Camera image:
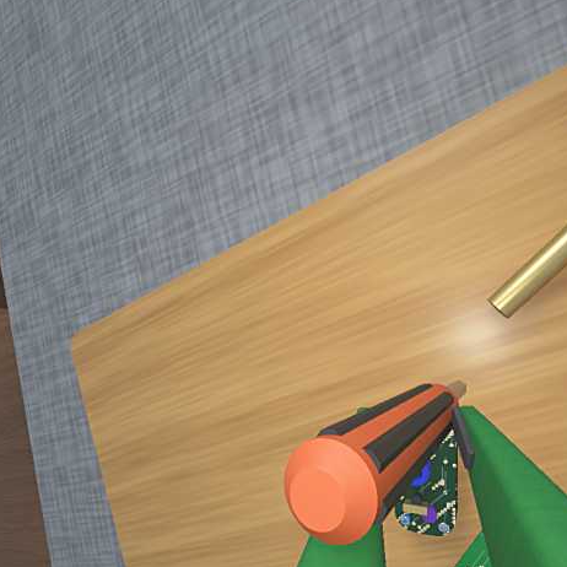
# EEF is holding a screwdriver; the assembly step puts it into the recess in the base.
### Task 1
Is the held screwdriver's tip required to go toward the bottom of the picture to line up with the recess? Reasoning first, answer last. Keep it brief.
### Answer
Leading end at (458, 387), recess at (414, 471)
Gap along the axis ≈ 6.3 mm
Pushed straight in, it lands at (459, 386)
Its miss has a component of 89.6 px toward the top of the picture
Scale that way ≈ 2.26 px/mm
Offset = 89.6 / 2.26 = 39.6 mm
So: yes

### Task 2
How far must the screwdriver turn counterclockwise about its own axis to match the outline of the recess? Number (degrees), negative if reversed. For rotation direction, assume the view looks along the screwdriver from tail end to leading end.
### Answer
-1
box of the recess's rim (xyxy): [407, 464, 422, 479]
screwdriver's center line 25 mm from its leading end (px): (448, 396)
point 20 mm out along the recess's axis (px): (406, 488)
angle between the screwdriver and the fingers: 39 degrees
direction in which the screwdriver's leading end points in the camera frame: [0.44, -0.02, 0.90]
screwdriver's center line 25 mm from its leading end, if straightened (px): (454, 396)
